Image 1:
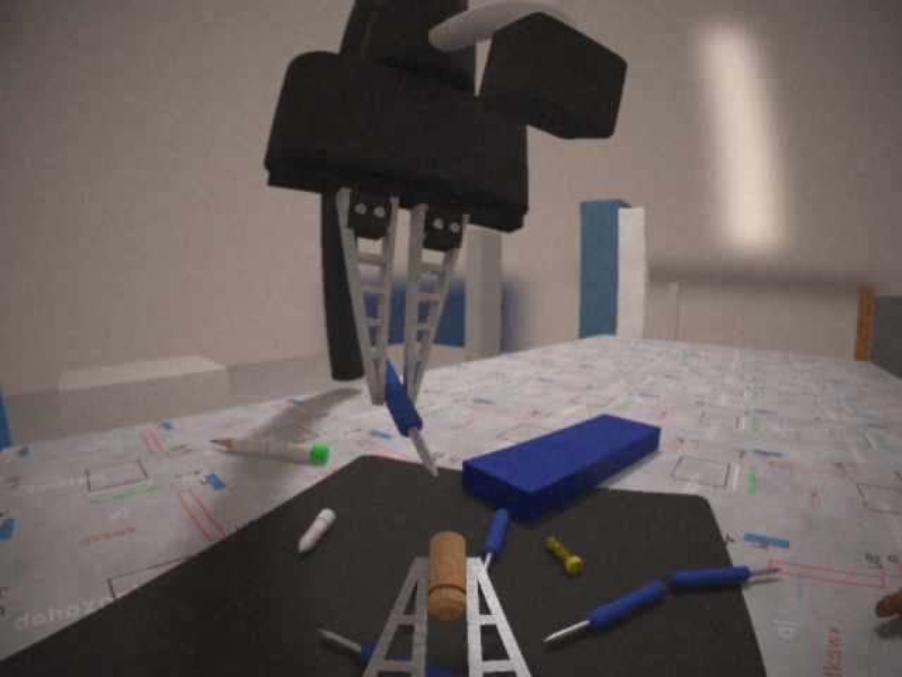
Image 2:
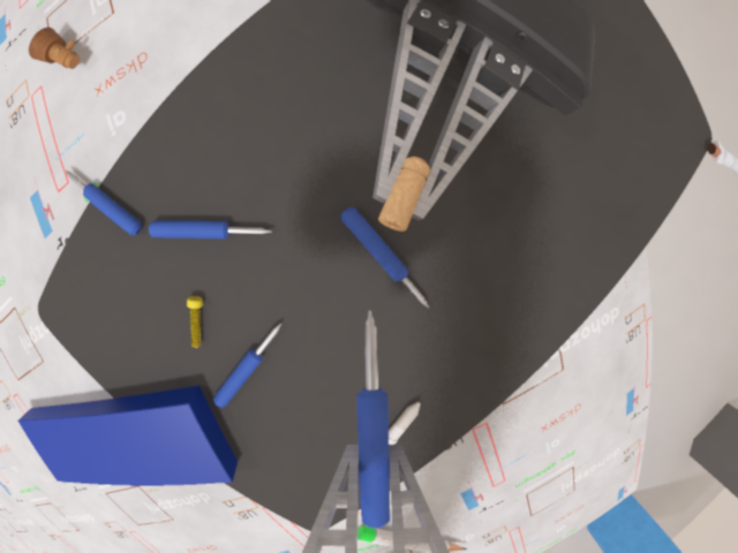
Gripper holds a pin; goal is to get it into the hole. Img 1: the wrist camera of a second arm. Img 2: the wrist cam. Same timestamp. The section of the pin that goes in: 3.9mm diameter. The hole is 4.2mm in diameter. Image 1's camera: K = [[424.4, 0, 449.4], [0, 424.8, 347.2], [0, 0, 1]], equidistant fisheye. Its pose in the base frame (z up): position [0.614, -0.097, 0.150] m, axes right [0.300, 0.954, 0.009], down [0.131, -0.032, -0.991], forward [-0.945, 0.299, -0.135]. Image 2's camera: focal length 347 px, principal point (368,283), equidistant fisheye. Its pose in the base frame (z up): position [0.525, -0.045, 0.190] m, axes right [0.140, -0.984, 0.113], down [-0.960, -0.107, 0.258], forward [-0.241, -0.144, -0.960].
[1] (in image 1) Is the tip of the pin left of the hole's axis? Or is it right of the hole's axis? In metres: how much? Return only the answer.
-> left, 0.004 m

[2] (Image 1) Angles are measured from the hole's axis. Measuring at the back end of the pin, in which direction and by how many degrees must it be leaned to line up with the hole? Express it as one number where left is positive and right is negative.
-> -23°

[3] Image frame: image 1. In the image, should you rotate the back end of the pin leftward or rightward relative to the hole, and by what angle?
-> Rightward, 23°

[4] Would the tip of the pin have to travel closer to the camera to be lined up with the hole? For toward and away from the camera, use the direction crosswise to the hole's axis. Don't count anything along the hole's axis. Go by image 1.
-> no

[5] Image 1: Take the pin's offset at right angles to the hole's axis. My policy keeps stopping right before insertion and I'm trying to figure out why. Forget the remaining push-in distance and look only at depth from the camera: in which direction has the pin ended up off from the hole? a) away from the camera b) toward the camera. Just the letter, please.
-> b

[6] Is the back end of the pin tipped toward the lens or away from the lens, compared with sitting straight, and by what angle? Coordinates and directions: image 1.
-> Toward the lens, 8°

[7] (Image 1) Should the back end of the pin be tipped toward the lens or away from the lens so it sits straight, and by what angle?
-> Away from the lens, 8°

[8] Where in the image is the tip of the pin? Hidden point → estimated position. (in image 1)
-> (436,476)

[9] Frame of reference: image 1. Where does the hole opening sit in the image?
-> (447,541)

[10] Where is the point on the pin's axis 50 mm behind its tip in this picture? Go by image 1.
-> (392,391)

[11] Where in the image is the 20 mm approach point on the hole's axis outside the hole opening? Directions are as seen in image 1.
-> (448,494)

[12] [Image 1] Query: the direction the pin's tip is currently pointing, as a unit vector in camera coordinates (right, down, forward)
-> [0.39, 0.48, -0.79]

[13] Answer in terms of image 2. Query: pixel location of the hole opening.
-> (391,225)

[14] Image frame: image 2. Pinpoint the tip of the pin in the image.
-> (369,310)

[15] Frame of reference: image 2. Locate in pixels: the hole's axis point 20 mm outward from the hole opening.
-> (367,283)

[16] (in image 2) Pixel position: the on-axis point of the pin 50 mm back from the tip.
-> (374,464)

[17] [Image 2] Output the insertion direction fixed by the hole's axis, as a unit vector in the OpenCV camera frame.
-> [0.39, -0.92, 0.07]

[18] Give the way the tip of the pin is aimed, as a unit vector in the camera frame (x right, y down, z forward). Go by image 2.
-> [-0.03, -0.99, 0.11]

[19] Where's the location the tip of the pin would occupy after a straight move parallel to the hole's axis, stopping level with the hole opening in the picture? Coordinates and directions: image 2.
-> (403,229)

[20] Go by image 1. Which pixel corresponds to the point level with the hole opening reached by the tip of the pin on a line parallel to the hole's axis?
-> (434,538)
